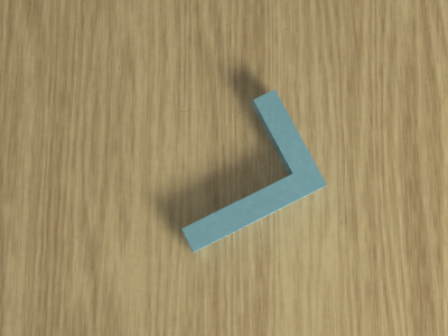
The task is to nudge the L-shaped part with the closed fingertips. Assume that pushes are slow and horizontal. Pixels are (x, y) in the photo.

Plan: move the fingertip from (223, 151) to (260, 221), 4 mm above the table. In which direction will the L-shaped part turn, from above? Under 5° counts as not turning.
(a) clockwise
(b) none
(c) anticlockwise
c
